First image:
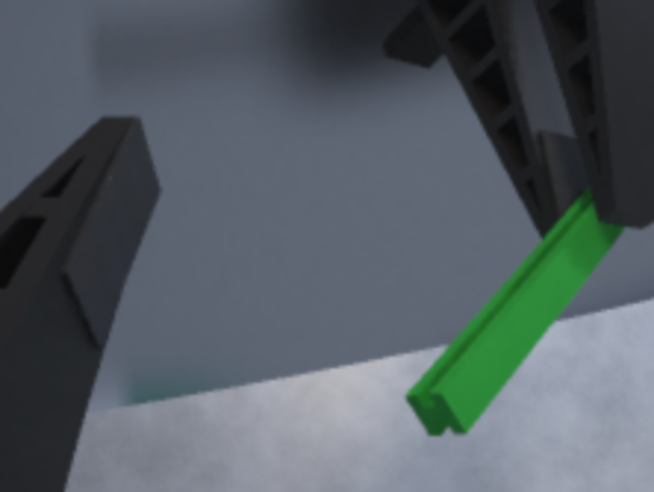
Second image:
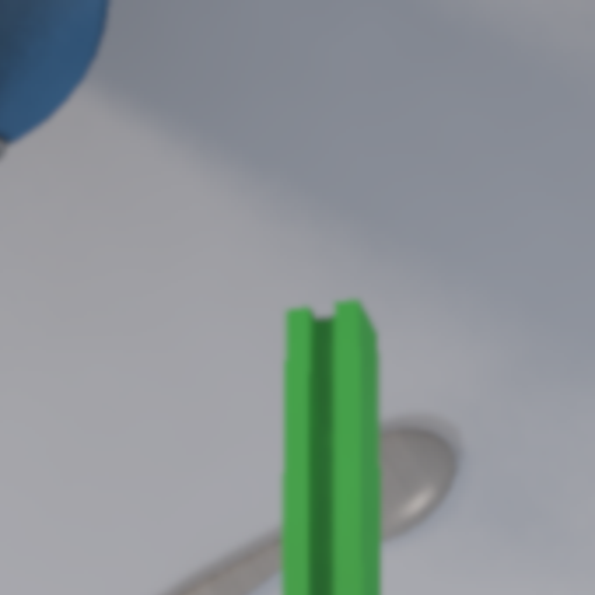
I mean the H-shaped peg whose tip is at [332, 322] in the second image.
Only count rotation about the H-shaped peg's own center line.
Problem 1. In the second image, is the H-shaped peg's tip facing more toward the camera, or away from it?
Away
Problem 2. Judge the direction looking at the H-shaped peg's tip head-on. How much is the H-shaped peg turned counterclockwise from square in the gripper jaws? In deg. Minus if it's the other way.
-17
